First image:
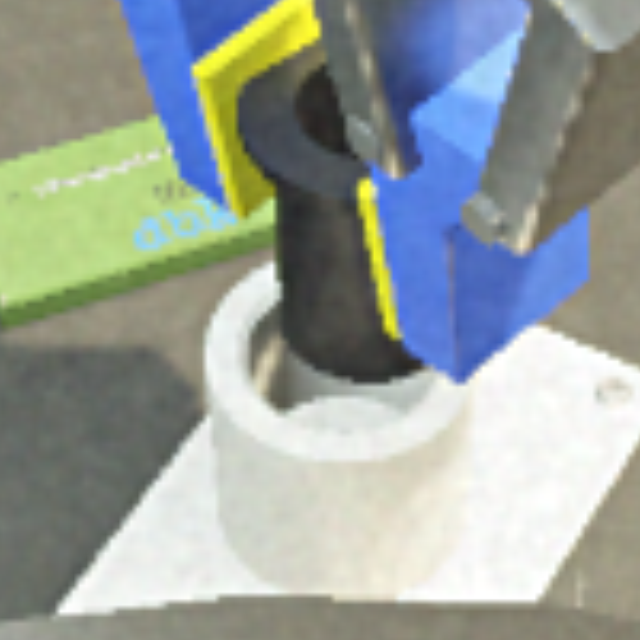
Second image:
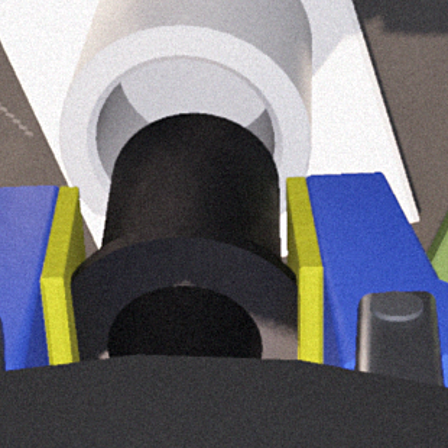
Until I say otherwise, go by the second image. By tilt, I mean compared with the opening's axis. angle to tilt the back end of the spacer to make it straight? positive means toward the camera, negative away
+2°
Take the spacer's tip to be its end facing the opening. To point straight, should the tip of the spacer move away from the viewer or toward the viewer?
away
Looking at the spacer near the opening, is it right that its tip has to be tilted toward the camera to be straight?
No
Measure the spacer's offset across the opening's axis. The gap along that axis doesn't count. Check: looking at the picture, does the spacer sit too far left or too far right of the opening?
Too far right
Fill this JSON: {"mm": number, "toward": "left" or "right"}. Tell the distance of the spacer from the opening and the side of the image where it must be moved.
{"mm": 2, "toward": "left"}
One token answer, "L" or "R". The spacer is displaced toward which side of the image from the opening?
R
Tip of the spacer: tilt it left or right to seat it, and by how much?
Right by 3°
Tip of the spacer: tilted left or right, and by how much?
Left by 3°
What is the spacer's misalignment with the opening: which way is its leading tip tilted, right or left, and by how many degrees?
Left, 3 degrees
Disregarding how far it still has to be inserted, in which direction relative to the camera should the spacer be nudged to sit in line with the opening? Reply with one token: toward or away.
toward
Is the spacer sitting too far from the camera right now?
Yes
